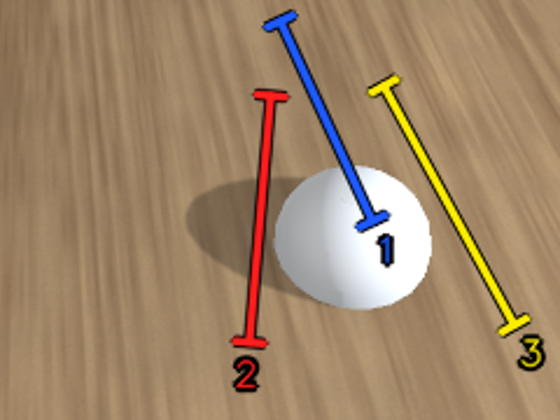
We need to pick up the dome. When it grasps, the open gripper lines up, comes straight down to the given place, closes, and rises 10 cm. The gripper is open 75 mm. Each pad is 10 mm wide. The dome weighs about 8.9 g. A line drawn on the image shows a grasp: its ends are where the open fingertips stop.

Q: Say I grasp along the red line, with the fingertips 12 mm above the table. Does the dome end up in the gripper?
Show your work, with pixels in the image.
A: Open fingertips: (249, 342) and (270, 95)
Way in: clear.
Between the pads: nothing. They close 3 mm to the side of it.
Answer: No.
